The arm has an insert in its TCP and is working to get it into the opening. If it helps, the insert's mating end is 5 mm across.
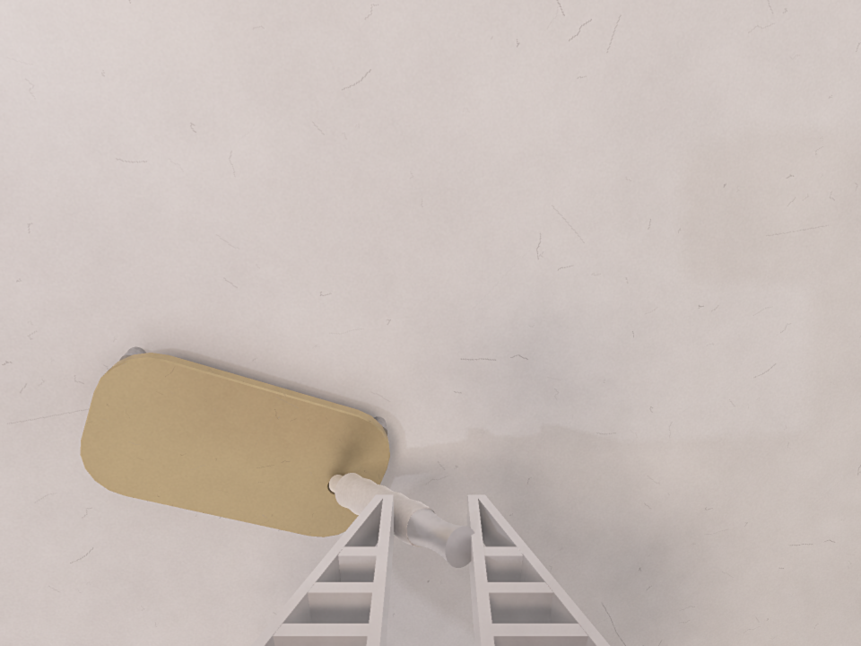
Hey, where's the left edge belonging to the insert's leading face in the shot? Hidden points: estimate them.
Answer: (329, 484)

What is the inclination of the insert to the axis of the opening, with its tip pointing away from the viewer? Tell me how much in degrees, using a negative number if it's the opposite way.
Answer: 21

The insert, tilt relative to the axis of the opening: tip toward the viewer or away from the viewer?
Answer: away

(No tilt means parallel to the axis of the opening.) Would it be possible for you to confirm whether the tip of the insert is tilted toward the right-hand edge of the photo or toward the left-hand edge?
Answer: It is tilted toward the left-hand edge.

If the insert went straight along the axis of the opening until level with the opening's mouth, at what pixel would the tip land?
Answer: (335, 480)

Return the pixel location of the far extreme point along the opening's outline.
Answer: (336, 494)

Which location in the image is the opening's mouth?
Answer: (336, 486)

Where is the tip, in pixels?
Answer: (336, 482)

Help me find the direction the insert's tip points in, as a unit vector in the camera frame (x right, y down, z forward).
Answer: [-0.55, 0.04, 0.83]

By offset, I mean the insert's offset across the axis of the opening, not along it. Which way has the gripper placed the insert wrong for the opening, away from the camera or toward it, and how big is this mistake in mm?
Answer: Toward the camera, 2.2 mm.

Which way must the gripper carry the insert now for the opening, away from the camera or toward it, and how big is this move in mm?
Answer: Away from the camera, 2.2 mm.

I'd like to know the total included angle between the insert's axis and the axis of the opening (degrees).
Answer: 31
